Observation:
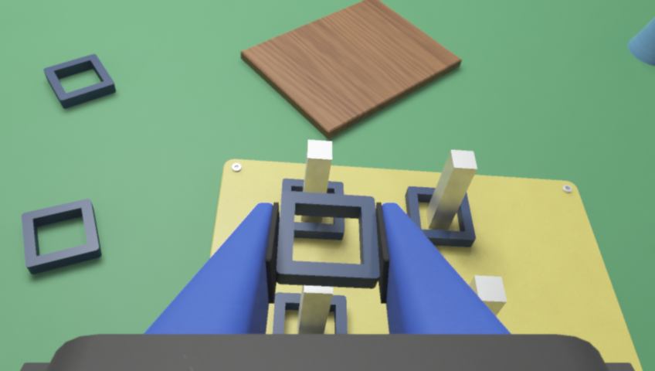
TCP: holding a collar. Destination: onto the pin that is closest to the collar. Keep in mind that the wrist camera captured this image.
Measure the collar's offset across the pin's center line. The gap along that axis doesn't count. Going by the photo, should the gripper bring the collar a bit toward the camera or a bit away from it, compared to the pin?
A bit away from the camera, 1 mm.

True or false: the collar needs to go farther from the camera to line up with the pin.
True
